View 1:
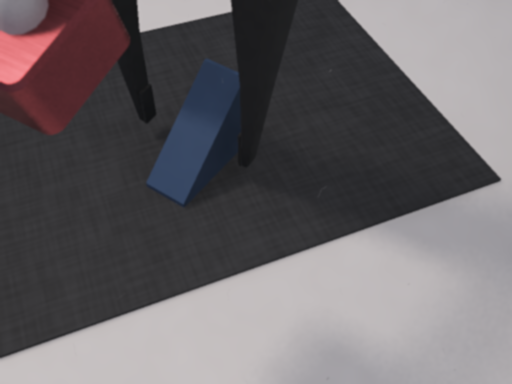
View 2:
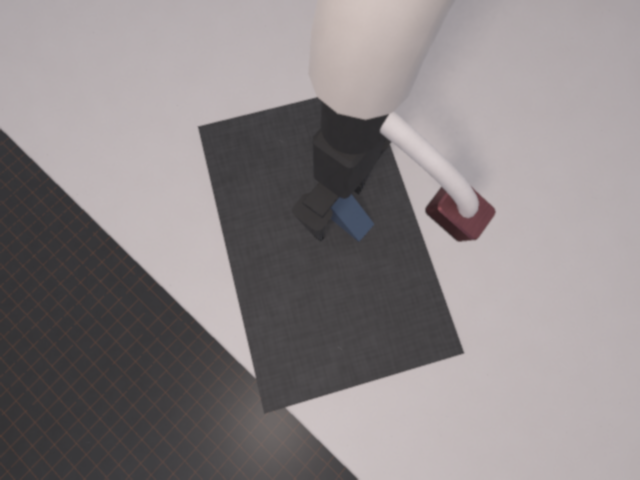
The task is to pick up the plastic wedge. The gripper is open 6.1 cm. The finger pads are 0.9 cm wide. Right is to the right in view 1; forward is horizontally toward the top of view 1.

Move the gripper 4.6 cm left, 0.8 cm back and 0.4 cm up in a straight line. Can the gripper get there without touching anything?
No.
